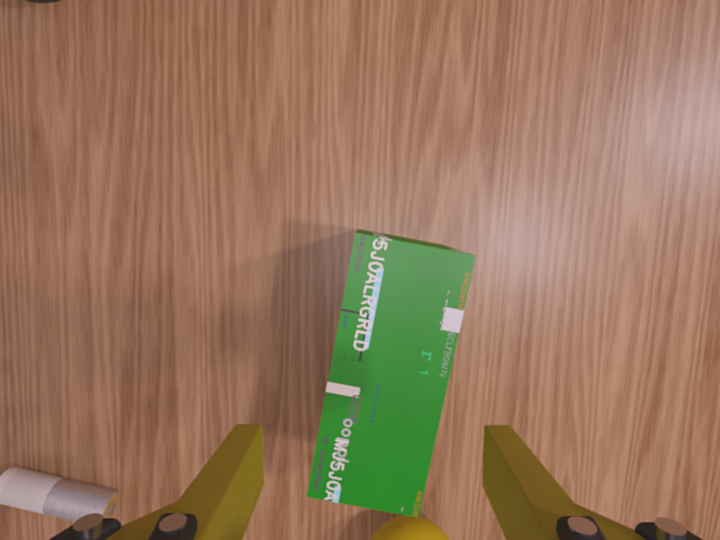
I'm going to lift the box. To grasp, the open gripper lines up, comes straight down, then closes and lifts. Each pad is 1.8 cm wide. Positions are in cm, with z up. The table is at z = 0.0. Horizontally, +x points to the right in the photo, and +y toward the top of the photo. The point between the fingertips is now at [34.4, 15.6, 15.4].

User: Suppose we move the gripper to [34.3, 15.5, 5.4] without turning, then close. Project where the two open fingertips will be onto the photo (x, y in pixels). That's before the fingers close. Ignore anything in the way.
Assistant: [307, 352] and [427, 352]

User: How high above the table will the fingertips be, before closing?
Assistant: 5.4 cm

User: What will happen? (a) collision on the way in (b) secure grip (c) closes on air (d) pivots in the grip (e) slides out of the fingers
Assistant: a

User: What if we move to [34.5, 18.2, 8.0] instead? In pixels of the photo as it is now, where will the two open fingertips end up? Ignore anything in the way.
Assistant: [302, 309] and [440, 309]

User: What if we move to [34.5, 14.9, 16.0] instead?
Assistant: [259, 493] and [488, 494]
